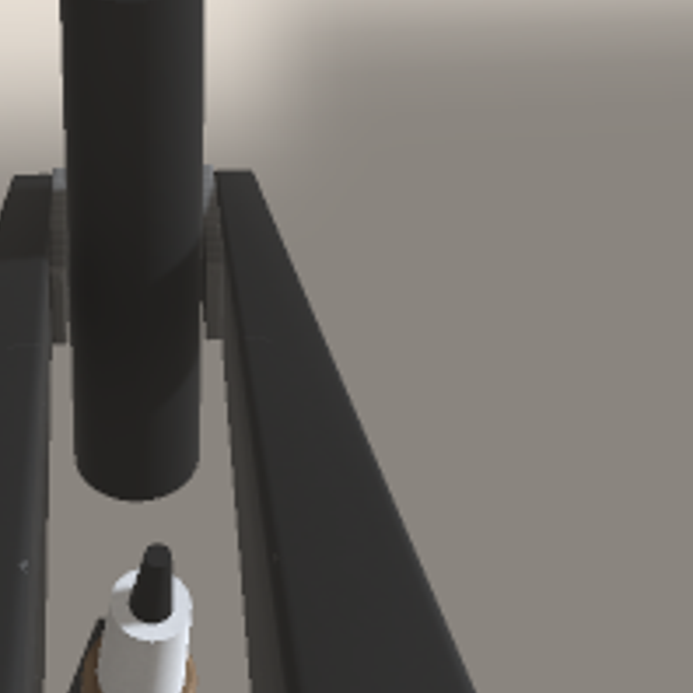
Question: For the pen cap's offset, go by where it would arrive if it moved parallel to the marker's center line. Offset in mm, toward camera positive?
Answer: -1.3 mm
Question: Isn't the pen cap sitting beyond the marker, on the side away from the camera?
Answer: Yes
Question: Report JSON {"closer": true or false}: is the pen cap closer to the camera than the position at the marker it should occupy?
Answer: {"closer": false}
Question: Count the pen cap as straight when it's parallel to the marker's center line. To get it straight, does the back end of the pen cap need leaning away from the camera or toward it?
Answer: Toward the camera
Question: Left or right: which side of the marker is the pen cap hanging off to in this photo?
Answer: left
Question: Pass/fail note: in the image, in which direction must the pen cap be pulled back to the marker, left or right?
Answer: Right
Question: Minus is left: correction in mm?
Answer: 3.3 mm
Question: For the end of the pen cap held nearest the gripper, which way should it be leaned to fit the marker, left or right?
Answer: right
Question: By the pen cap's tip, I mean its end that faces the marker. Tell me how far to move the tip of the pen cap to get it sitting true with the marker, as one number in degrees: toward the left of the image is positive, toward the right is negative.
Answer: 6°
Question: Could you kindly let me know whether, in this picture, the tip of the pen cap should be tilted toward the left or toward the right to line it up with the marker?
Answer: The tip should be tilted toward the left.
